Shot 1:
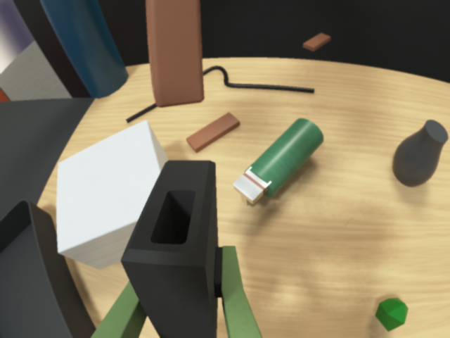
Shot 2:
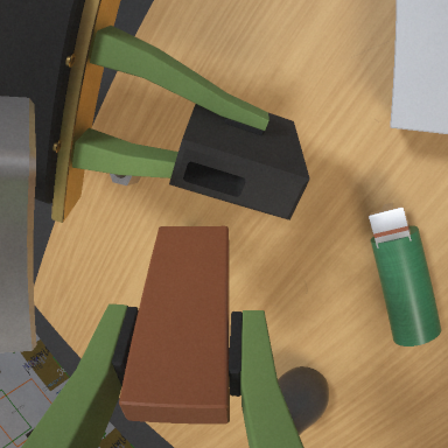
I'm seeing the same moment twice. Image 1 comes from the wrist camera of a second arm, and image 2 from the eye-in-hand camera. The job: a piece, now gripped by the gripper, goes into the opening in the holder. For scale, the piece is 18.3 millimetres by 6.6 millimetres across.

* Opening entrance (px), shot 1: (175, 213)
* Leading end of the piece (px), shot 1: (173, 96)
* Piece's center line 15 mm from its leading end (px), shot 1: (167, 6)
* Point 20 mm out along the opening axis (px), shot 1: (164, 128)
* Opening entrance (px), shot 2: (214, 179)
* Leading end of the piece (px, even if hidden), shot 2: (194, 235)
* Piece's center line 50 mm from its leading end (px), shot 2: (175, 405)
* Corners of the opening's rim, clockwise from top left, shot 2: (188, 160), (247, 178), (239, 197), (182, 180)
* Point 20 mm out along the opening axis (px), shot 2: (209, 215)
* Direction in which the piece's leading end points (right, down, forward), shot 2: [-0.05, -0.47, 0.88]
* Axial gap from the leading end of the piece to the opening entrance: 27 mm
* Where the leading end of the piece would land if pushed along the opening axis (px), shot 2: (203, 184)
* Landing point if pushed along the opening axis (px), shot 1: (186, 222)
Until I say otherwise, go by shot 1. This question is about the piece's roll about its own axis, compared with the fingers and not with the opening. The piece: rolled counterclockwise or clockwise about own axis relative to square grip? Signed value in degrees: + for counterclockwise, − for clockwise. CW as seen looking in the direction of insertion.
0
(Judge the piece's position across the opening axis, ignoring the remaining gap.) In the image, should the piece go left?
Yes
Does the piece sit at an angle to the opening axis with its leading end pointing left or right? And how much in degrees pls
Right, 1°
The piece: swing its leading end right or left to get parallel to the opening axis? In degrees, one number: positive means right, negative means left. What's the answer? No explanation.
-1
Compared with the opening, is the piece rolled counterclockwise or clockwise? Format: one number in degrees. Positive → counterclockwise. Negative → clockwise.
+19
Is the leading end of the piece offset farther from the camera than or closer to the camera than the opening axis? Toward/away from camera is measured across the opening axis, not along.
Closer
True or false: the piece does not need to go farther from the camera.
False
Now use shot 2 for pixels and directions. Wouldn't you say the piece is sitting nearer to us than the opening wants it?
No
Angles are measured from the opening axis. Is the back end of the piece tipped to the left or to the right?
right
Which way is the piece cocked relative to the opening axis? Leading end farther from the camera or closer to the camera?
Farther
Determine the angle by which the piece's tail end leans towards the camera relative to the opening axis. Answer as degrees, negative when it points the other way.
+2
